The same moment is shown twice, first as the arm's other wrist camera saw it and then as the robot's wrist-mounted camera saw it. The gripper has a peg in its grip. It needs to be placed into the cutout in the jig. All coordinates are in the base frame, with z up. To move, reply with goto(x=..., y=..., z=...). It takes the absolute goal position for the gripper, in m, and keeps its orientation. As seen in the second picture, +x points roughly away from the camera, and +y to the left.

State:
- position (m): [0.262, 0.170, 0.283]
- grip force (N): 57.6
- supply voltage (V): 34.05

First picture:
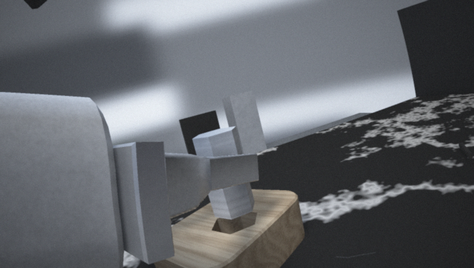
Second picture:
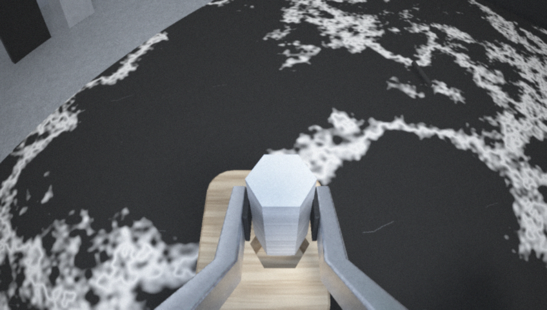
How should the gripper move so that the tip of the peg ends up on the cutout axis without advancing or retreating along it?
goto(x=0.260, y=0.171, z=0.283)

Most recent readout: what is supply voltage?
34.05 V

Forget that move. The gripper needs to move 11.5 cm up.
goto(x=0.262, y=0.170, z=0.398)
